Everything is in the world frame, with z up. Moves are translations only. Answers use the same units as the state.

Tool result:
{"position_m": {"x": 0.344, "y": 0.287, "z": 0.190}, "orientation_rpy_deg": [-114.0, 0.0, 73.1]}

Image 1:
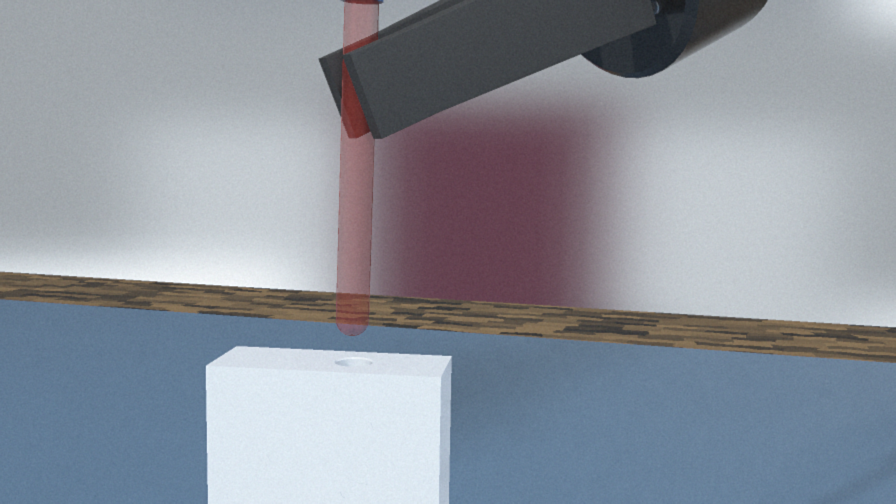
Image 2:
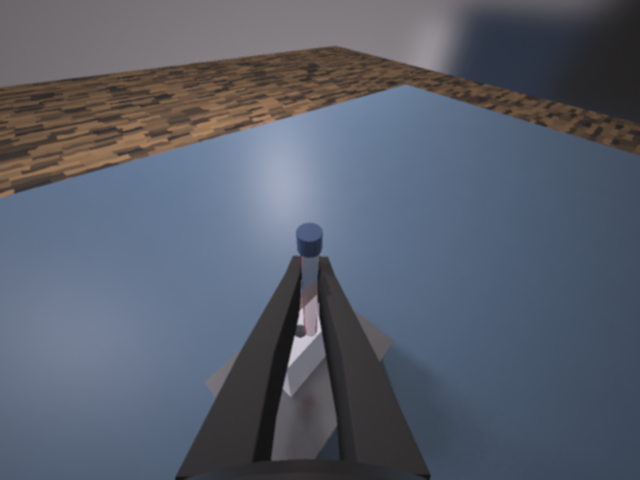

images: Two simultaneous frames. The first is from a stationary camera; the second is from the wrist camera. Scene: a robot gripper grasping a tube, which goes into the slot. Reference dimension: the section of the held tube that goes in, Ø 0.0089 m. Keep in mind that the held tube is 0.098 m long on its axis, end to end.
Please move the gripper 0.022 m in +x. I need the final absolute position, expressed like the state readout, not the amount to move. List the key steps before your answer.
Now at {"x": 0.344, "y": 0.287, "z": 0.190}
Move by {"x": 0.022, "y": 0.000, "z": 0.000}
x: 0.344 + 0.022 = 0.366
y: 0.287 + 0.000 = 0.287
z: 0.190 + 0.000 = 0.190
Answer: {"x": 0.366, "y": 0.287, "z": 0.190}

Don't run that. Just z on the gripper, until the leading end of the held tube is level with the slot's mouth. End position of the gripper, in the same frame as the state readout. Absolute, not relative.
{"x": 0.344, "y": 0.287, "z": 0.185}
